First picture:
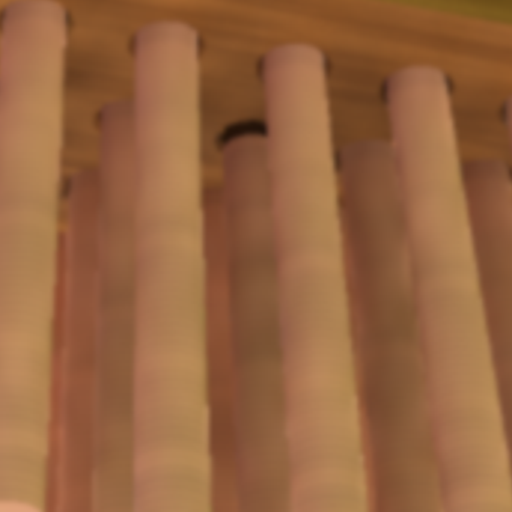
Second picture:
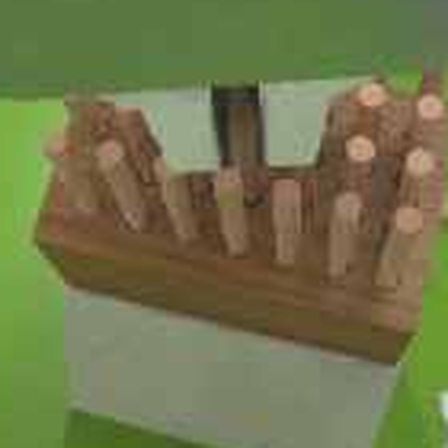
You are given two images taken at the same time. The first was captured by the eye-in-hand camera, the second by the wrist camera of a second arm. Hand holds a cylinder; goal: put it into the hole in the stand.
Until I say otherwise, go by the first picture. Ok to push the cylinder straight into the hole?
Yes. It's lined up and straight, so slide it straight in.
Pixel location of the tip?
(251, 151)
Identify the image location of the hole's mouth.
(250, 140)
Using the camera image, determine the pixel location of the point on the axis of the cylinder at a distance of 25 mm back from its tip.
(268, 442)
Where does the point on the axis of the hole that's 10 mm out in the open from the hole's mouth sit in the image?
(256, 245)
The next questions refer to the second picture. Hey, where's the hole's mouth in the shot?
(249, 194)
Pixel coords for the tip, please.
(249, 192)
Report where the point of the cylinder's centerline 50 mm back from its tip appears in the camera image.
(237, 92)
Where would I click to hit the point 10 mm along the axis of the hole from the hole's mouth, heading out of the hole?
(247, 177)
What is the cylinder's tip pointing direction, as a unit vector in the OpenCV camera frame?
[0.19, 0.32, 0.93]
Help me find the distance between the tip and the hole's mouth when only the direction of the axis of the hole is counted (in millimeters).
1 mm
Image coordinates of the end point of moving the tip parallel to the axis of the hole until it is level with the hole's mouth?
(249, 193)
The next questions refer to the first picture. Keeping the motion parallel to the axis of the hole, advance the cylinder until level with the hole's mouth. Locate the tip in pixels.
(250, 141)
